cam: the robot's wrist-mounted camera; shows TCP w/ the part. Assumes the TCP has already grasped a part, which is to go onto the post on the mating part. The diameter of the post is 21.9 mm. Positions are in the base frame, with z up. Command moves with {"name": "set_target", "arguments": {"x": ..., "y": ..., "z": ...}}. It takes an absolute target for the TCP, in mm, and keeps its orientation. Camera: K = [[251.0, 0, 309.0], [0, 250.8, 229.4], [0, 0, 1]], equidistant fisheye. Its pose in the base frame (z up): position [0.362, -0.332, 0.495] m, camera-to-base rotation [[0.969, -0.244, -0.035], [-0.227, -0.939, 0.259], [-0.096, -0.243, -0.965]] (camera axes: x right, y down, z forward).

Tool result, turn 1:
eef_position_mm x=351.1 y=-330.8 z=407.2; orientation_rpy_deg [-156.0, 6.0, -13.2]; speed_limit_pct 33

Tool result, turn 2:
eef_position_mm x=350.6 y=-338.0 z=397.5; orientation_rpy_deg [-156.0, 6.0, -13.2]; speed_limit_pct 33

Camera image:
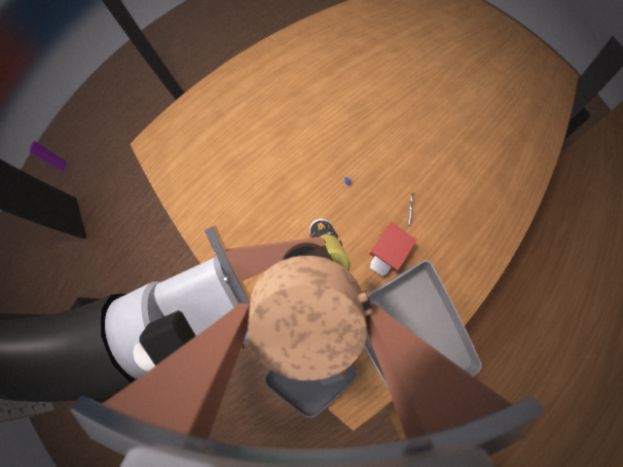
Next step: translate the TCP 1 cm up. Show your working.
Now at x=350.6 y=-338.0 z=397.5
Move by x=0.0 y=0.0 z=10.0
x: 350.6 + 0.0 = 350.6
y: -338.0 + 0.0 = -338.0
z: 397.5 + 10.0 = 407.5
Final answer: {"name": "set_target", "arguments": {"x": 350.6, "y": -338.0, "z": 407.5}}

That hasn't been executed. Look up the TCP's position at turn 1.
x=351.1 y=-330.8 z=407.2

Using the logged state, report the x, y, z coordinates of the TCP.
x=350.6 y=-338.0 z=397.5

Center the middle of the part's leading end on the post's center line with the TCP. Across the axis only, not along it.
{"name": "set_target", "arguments": {"x": 365.1, "y": -341.4, "z": 395.9}}
